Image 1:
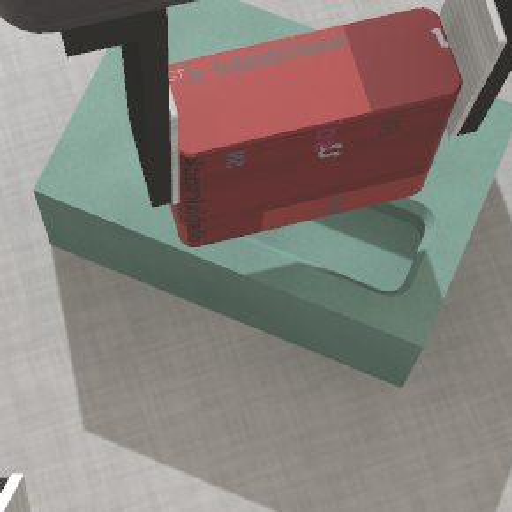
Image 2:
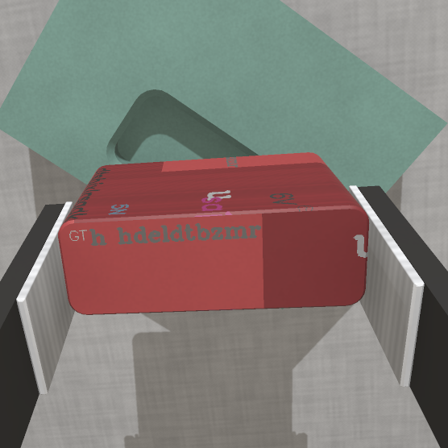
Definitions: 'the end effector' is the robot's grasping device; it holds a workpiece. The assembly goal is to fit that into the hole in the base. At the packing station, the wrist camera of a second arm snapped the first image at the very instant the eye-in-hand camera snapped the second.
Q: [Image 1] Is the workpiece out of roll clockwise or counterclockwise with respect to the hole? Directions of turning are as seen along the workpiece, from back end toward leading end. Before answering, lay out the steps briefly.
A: Across its leading end, its midline runs from (173, 210) to (412, 154)
Matched to the hole, that would run from (180, 138) to (409, 227)
So it's rolled about 38° counterclockwise
Answer: counterclockwise
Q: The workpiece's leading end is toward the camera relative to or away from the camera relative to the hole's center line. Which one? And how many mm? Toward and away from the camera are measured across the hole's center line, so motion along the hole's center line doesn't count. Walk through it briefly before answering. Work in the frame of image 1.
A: Image 1: leading end at (293, 182), hole at (301, 208)
Image 2: leading end at (207, 197), hole at (217, 183)
Let g be the gap along the axis, d the offset away from image 1's camera, and s the offset to the right in image 1
s ≈ -2.8 mm
In image 1 it looks 5.4 mm out along the axis: 0.48 g + 0.88 d + 0.01 s = 5.4
In image 2 it looks 3.2 mm out along the axis: 0.31 g - 0.85 d + 0.43 s = 3.2
Solving: g = 12.5 mm, d = -0.6 mm
Answer: toward, 0.6 mm
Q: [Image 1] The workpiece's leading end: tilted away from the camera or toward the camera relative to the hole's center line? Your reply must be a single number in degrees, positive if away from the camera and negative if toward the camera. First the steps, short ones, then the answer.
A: If it were straight, the workpiece would be seen about 30° from end-on
It's seen about 30° from end-on
Its back end leans 30 - 30 = 0°
Answer: 0
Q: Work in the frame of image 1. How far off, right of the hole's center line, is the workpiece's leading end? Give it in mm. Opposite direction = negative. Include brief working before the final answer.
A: Leading end at (293, 182), hole at (301, 208)
Gap along the axis ≈ 12.6 mm
Pushed straight in, it lands at (289, 209)
Its miss has a component of 11.6 px left
Scale that way ≈ 4.2 px/mm
Offset = 11.6 / 4.2 = 2.8 mm
Answer: -2.8
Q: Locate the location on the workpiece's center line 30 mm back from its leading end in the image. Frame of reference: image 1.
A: (305, 105)
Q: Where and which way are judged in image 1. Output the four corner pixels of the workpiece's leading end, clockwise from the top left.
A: (163, 173), (399, 117), (424, 191), (184, 249)
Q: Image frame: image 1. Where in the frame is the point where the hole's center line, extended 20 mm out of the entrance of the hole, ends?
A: (309, 164)
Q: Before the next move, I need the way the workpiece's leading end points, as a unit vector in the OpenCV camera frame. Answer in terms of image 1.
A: [0.00, 0.24, 0.97]
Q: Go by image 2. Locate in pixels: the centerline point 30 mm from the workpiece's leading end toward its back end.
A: (210, 245)
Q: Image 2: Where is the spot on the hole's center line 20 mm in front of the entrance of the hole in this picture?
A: (219, 208)
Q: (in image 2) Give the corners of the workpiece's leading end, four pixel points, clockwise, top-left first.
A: (95, 167), (320, 153), (319, 226), (104, 237)
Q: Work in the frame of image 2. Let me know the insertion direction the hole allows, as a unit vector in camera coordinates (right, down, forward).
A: [0.08, -0.34, 0.94]
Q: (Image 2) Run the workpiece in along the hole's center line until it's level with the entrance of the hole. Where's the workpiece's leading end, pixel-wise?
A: (206, 182)
